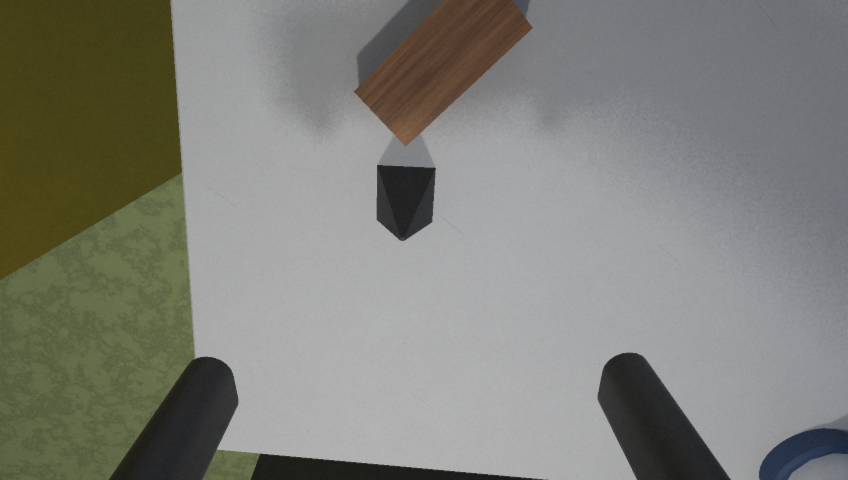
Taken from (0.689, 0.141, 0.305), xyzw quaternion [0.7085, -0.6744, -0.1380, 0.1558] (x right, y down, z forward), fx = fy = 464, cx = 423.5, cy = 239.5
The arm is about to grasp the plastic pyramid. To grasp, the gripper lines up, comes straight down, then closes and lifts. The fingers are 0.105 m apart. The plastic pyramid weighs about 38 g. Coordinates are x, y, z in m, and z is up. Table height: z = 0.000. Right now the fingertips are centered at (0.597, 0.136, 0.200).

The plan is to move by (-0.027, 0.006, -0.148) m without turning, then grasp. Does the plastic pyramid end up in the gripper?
No.
